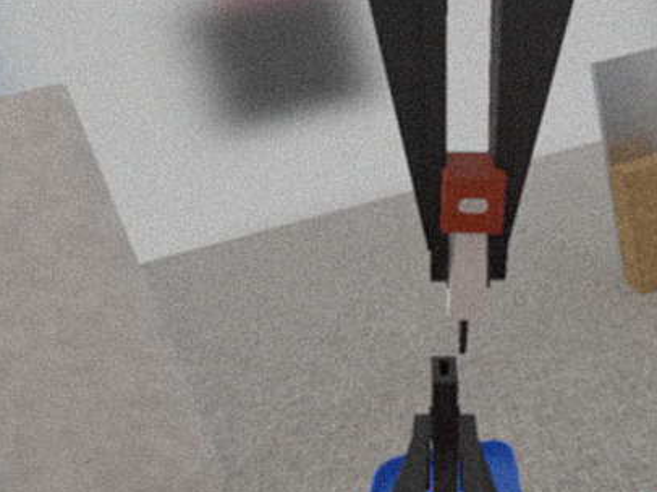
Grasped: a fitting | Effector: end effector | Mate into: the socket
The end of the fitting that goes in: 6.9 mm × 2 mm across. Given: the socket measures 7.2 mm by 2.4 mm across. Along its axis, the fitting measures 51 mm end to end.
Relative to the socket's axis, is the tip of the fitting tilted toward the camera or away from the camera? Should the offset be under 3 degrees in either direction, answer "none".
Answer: Away

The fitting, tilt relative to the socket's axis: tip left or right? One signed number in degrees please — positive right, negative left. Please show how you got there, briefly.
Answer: Tip at (461, 347)
50 mm back along its center line: (471, 168)
If it were straight, that would be at (463, 155)
The difference has a component of 7.3 px right
At about 4.49 px/mm, that's 7.3 / 4.49 = 1.6 mm
Its tail end leans asin(1.6 / 50) = 2° that way, so its tip points left
So: -2

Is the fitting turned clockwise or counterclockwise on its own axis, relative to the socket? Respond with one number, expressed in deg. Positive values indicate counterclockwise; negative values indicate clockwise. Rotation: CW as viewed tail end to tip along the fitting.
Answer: 0

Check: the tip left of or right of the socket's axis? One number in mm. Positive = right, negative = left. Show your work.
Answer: Tip at (461, 347), socket at (444, 367)
Gap along the axis ≈ 4.6 mm
Pushed straight in, it lands at (461, 363)
Its miss has a component of 17.5 px right
Scale that way ≈ 3.88 px/mm
Offset = 17.5 / 3.88 = 4.5 mm
So: +4.5
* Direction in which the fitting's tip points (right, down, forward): [-0.03, 0.89, 0.45]
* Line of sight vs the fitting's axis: 48 degrees
